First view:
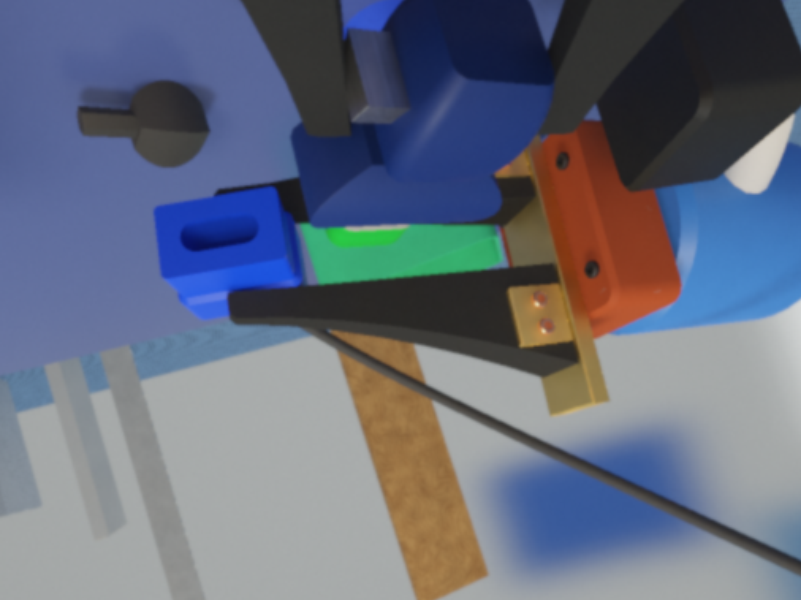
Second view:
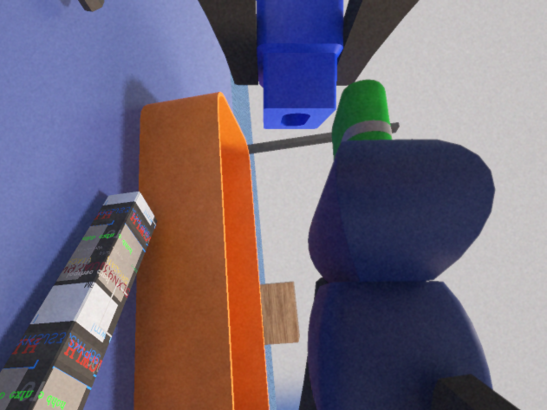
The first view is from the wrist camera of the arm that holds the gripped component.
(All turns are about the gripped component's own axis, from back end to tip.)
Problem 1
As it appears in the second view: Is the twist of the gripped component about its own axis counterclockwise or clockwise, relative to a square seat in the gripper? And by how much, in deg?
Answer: Counterclockwise, 14°
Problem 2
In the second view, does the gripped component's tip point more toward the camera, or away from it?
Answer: Away
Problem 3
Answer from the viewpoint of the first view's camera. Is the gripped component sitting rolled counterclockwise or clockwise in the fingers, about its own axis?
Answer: Counterclockwise
